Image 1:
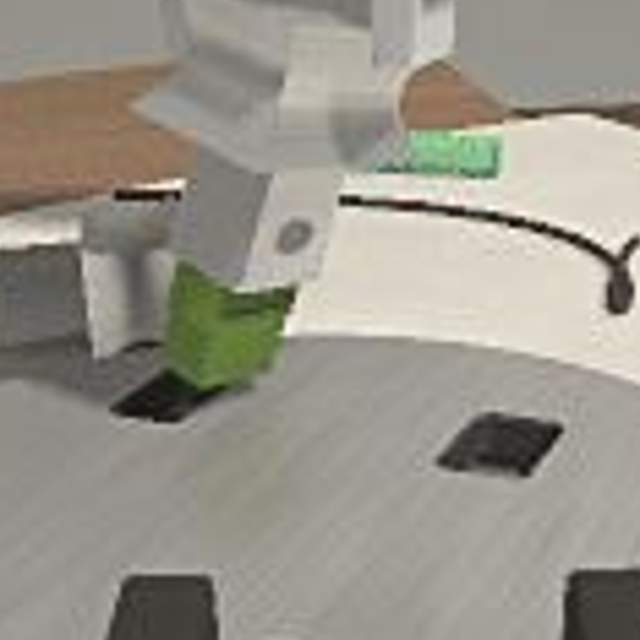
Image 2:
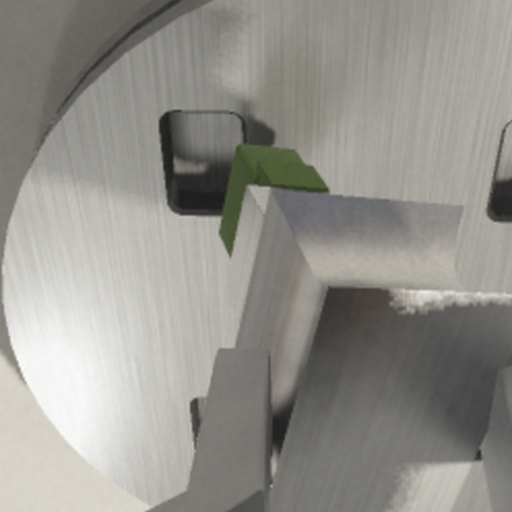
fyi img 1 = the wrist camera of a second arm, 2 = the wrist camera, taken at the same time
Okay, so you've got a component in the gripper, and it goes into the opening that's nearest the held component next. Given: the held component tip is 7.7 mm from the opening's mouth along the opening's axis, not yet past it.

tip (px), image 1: [214, 366]
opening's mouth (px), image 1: [173, 394]
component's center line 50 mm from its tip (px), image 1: [281, 124]
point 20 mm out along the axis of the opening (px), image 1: [163, 300]
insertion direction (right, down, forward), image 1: [0.03, 0.88, 0.48]
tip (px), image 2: [256, 191]
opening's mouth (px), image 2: [205, 166]
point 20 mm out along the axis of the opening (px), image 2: [196, 223]
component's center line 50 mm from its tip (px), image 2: [336, 333]
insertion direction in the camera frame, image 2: [0.00, -0.71, 0.71]
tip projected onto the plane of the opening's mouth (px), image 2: [257, 170]
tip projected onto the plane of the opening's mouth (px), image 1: [218, 402]
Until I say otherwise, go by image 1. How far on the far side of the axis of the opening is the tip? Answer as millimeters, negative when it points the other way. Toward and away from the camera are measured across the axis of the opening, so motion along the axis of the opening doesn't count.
-6.8
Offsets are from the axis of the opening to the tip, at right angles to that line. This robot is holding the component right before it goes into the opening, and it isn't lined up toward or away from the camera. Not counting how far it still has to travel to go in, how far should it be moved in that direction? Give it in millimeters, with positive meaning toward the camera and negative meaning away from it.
-6.8 mm
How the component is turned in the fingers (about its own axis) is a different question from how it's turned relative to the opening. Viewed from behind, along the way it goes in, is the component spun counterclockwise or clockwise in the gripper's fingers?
clockwise
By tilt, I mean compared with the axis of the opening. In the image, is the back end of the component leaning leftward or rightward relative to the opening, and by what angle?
Rightward, 18°
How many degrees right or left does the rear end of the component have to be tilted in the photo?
18° left.
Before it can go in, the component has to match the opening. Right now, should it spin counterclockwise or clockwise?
counterclockwise
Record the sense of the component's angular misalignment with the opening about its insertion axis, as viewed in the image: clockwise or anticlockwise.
clockwise
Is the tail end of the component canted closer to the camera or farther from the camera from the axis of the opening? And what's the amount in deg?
closer, 5°
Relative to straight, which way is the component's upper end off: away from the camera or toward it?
Its upper end is off toward the camera.
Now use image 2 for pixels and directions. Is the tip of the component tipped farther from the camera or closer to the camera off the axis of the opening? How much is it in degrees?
farther, 9°
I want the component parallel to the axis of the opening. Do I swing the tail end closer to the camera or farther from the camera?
farther
